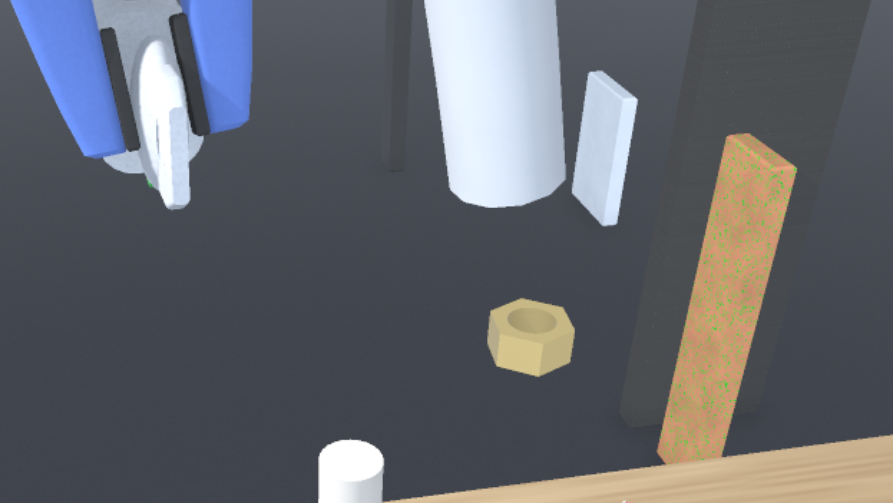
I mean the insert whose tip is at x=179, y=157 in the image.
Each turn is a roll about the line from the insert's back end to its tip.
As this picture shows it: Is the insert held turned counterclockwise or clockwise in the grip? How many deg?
Clockwise, 7.0 deg
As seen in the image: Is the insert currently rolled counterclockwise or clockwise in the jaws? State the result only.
Clockwise
